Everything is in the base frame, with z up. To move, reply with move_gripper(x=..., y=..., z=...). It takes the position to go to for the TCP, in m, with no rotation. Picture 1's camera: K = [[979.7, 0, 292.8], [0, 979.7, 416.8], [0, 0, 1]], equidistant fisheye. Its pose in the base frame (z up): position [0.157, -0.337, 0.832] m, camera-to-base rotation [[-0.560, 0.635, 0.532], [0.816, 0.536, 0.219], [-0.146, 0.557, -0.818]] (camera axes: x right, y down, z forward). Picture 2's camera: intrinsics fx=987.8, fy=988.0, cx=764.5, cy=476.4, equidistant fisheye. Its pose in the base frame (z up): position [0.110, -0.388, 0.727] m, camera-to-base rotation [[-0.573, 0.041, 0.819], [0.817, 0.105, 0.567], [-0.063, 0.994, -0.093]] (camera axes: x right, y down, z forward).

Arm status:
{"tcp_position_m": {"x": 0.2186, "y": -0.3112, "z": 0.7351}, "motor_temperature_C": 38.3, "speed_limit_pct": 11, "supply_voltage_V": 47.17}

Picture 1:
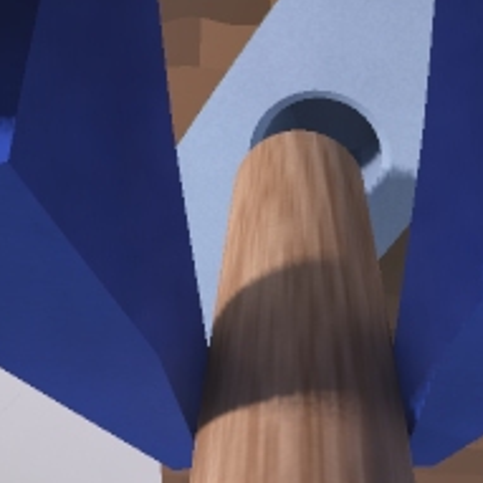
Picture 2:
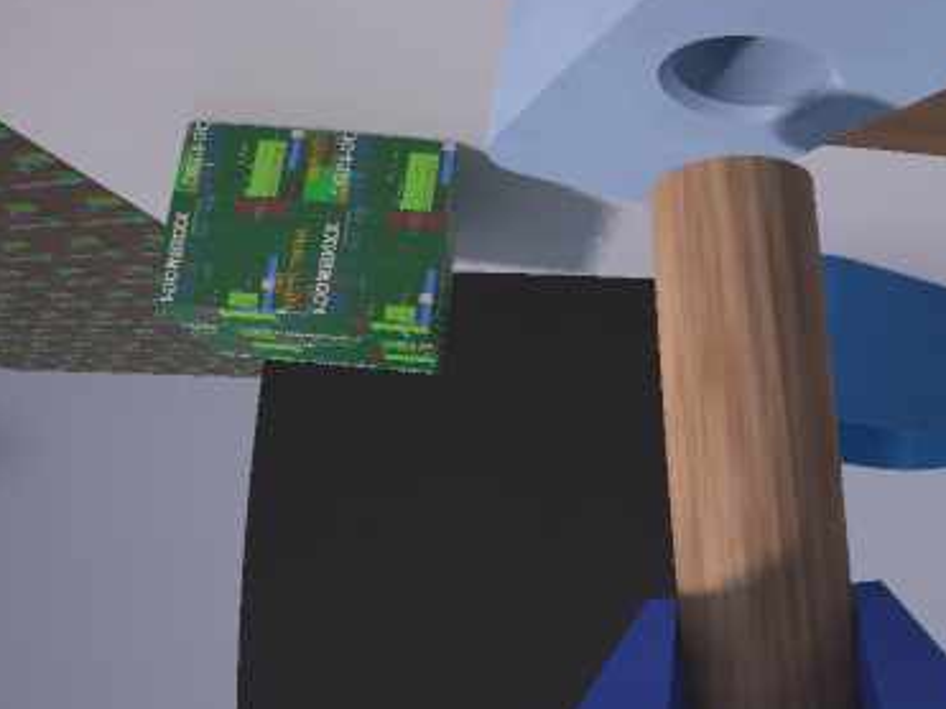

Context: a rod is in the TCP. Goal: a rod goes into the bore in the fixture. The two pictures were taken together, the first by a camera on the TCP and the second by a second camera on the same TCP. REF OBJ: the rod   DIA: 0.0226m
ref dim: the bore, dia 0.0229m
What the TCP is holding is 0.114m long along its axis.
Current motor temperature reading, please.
38.3 C
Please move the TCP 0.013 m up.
move_gripper(x=0.2186, y=-0.3112, z=0.7481)
